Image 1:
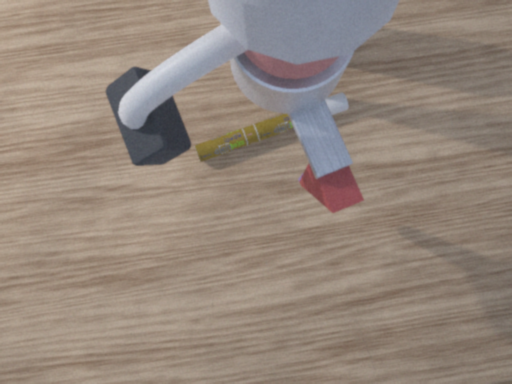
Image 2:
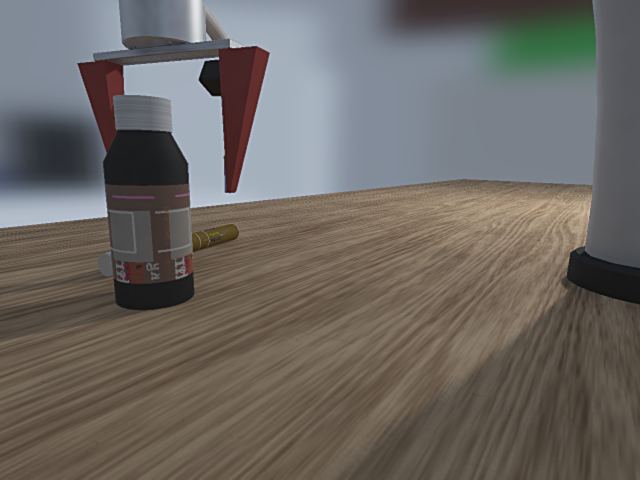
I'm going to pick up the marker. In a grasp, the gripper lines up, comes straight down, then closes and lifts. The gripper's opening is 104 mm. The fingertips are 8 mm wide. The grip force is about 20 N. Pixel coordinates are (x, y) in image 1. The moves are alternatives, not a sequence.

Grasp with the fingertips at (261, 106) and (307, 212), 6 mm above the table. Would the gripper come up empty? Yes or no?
No

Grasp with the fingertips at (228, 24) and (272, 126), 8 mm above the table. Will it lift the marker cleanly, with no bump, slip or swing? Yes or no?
No

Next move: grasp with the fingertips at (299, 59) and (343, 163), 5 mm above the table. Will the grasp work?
Yes
